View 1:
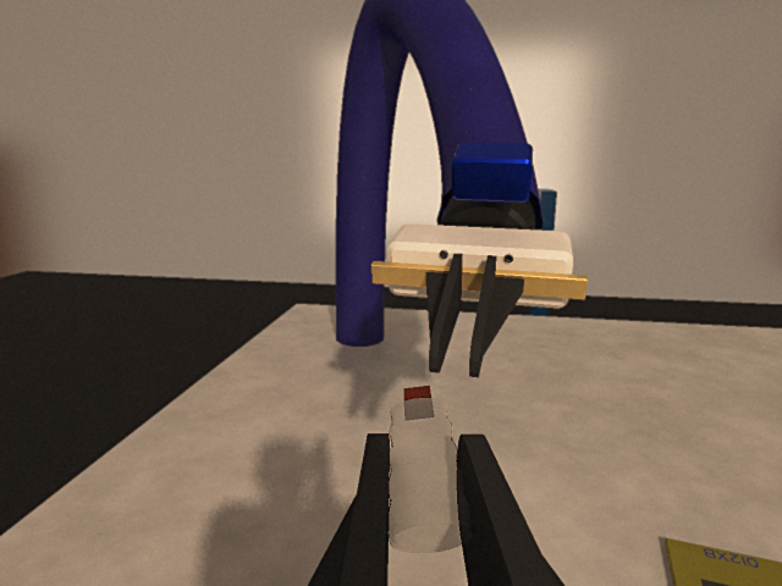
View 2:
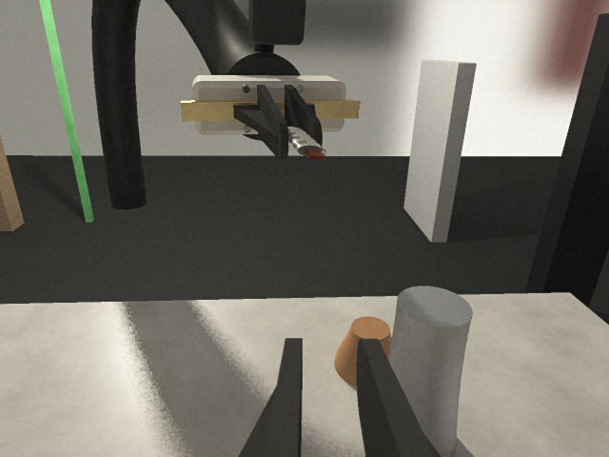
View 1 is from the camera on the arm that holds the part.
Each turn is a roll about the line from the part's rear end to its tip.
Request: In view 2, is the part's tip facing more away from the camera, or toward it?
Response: Toward
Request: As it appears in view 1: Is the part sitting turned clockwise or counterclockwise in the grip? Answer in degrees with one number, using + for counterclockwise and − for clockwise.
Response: 7.8
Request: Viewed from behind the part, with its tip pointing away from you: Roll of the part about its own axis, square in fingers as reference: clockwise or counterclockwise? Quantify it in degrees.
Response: 7.8° counterclockwise
